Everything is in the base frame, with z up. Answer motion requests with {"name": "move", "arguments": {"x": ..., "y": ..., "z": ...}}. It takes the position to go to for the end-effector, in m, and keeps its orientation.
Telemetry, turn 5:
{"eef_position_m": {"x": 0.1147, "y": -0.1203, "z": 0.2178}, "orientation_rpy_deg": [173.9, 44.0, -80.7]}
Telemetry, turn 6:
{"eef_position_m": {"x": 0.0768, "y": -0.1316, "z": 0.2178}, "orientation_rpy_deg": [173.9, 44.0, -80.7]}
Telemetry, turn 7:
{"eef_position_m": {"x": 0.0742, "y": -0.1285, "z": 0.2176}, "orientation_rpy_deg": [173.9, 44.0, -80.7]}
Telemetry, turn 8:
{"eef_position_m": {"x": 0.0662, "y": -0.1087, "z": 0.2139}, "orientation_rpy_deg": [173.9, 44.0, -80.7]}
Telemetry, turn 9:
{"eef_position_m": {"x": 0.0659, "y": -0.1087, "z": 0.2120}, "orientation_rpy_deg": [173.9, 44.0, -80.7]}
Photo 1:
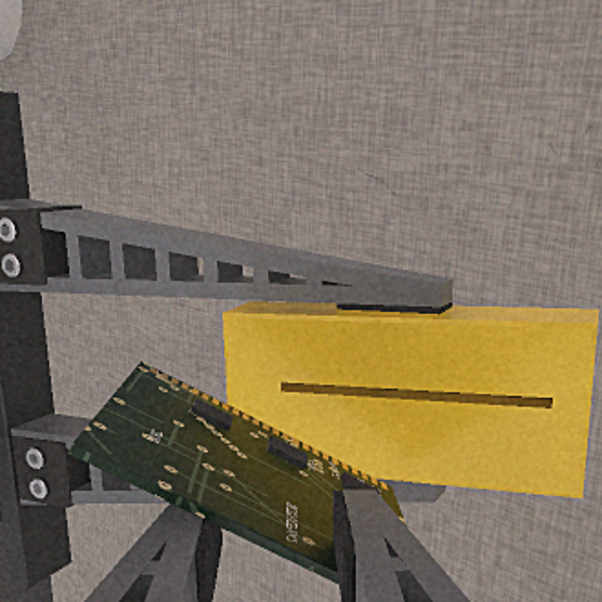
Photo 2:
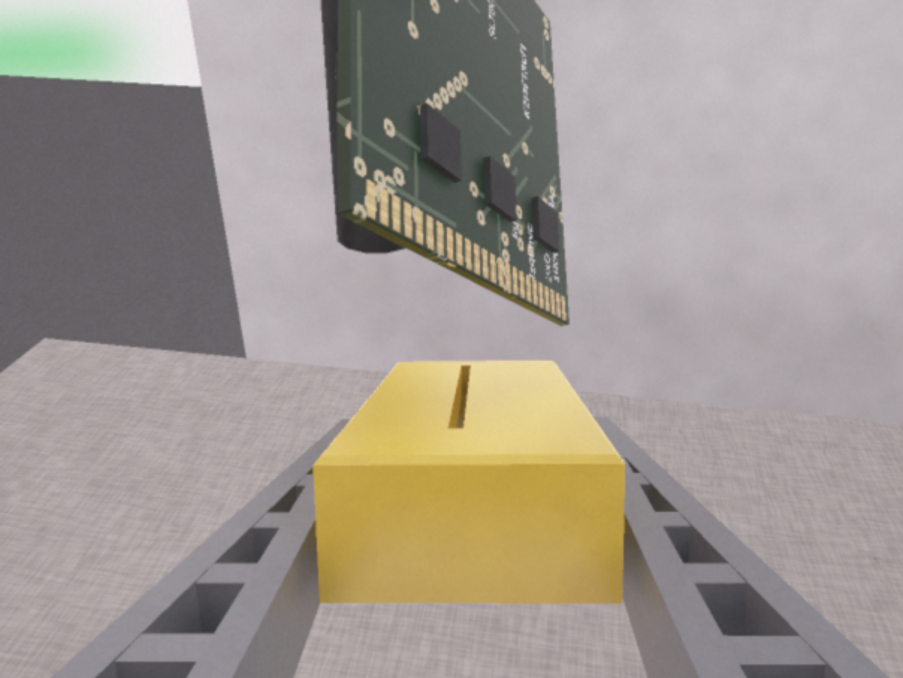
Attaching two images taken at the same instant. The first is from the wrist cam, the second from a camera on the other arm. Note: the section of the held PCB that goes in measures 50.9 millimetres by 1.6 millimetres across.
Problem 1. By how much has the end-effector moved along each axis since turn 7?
{"x": -0.0083, "y": 0.0198, "z": -0.0056}
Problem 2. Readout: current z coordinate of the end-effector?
0.2120 m
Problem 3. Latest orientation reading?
[173.9, 44.0, -80.7]
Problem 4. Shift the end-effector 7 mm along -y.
{"name": "move", "arguments": {"x": 0.0659, "y": -0.1157, "z": 0.2120}}
